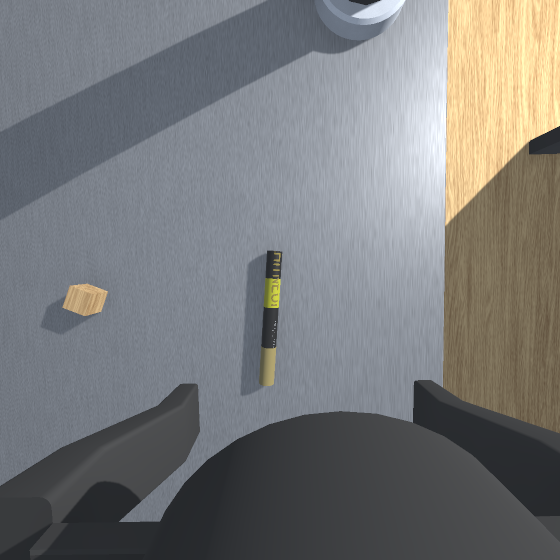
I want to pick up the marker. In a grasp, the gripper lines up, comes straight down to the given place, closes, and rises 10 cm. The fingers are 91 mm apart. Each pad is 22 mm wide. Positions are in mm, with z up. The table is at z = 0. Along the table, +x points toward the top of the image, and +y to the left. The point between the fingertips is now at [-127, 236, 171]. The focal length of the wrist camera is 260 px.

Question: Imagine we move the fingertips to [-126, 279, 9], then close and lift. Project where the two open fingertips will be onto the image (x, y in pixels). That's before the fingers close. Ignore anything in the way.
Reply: [206, 319] and [293, 318]

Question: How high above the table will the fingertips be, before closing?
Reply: 9 mm

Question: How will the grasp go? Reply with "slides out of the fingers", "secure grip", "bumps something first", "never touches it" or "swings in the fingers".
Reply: secure grip

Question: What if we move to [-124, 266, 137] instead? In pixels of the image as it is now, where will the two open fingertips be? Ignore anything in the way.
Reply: [164, 368] and [327, 365]

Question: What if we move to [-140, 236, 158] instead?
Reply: [209, 419] and [399, 416]
